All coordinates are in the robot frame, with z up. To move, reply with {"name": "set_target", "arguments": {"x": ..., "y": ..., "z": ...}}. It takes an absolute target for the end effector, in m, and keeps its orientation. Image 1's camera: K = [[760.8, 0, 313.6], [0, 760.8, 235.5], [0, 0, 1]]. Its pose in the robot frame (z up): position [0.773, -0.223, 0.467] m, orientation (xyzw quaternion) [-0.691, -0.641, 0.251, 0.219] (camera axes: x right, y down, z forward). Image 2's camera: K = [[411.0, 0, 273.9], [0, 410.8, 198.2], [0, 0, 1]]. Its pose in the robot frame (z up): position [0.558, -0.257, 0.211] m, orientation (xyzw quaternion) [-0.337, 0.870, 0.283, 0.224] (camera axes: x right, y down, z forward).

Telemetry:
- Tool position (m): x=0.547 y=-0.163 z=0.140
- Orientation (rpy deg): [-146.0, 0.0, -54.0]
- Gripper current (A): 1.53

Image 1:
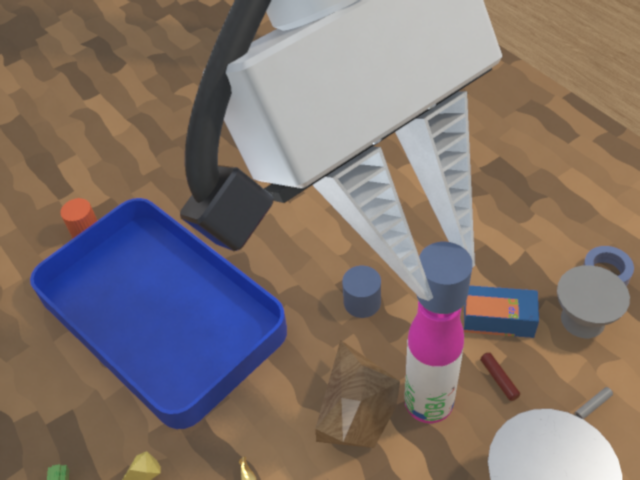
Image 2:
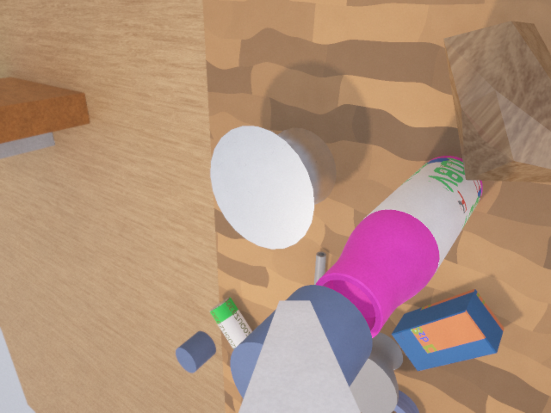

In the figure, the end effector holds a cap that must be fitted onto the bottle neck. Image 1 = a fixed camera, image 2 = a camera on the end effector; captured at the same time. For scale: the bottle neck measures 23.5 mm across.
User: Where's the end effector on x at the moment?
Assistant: 0.547
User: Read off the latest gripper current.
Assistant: 1.53 A
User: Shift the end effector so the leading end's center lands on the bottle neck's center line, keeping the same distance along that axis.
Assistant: {"name": "set_target", "arguments": {"x": 0.547, "y": -0.163, "z": 0.140}}
